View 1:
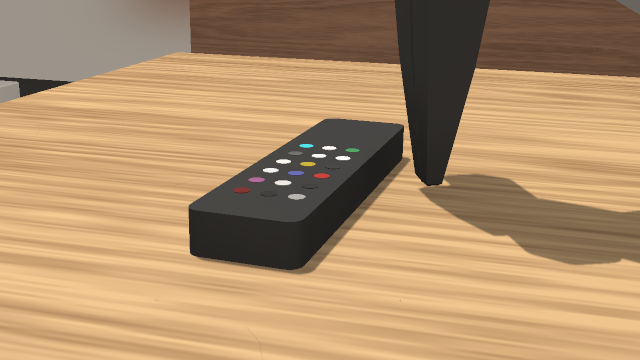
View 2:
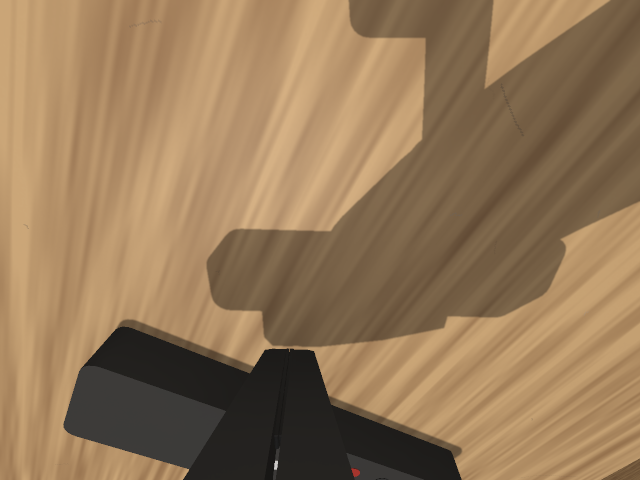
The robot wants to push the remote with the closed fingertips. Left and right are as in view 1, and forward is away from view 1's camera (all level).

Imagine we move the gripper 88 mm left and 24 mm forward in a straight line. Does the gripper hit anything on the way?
Yes.
